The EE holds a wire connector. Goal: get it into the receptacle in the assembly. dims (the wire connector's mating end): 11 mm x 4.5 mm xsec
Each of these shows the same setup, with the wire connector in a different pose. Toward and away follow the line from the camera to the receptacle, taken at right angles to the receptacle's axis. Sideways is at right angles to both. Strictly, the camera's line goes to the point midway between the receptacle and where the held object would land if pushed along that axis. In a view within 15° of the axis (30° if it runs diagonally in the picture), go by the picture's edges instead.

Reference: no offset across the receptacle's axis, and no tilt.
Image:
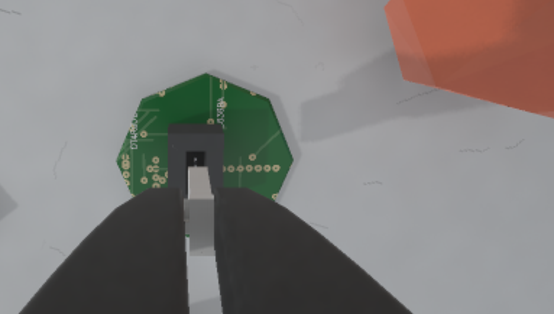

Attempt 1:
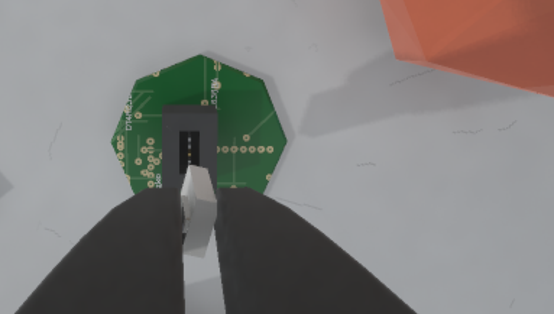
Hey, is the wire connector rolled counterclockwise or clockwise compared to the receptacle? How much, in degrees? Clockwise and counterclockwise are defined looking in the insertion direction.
Clockwise, 14.9°
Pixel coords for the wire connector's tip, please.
[191, 187]

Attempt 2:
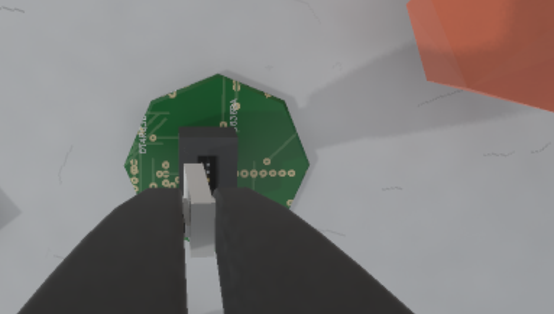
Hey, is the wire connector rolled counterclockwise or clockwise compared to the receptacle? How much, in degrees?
0.0°
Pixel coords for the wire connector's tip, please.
[192, 184]

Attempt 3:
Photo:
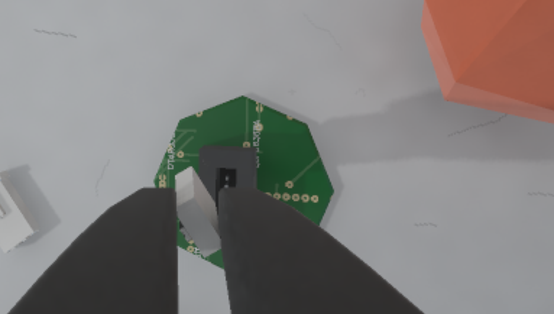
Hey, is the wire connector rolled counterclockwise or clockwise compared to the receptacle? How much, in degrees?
Counterclockwise, 31.0°
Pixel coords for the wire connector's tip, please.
[195, 188]

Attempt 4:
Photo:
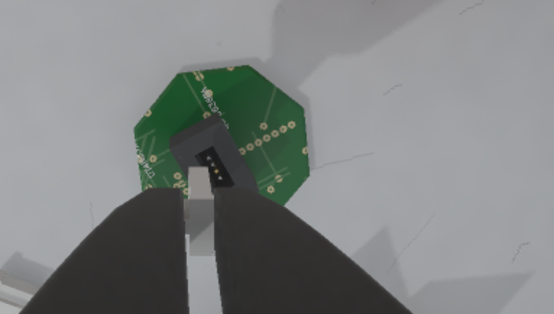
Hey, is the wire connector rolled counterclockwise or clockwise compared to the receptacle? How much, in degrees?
Clockwise, 29.4°
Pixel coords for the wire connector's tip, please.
[198, 188]

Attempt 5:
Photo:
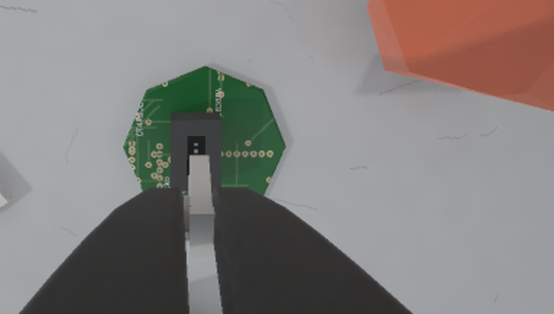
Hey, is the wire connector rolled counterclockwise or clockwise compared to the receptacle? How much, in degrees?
0.0°
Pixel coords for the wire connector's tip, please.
[198, 173]

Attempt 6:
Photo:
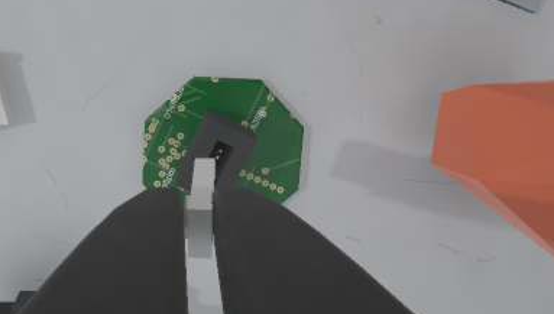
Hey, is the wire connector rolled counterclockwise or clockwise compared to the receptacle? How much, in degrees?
Counterclockwise, 25.7°
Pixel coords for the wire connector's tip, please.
[204, 177]

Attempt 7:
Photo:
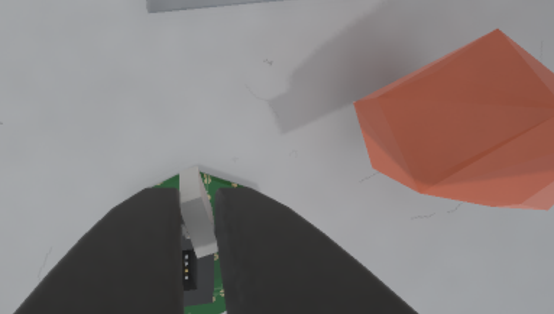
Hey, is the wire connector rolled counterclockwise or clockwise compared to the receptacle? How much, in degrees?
Counterclockwise, 18.7°
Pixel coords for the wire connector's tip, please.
[195, 188]
